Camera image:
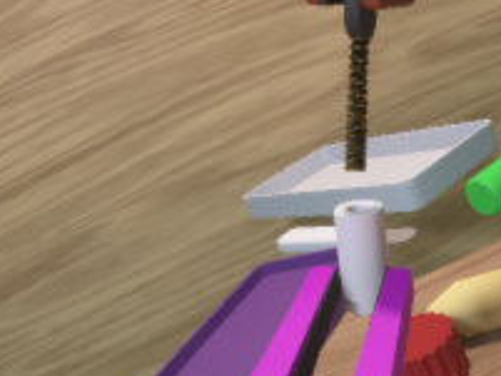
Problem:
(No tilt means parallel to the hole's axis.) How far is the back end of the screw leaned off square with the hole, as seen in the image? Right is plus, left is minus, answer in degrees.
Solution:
6°
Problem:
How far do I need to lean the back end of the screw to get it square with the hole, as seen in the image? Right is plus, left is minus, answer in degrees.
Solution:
-6°
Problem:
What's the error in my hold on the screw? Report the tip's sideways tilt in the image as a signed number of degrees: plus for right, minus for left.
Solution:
-6°
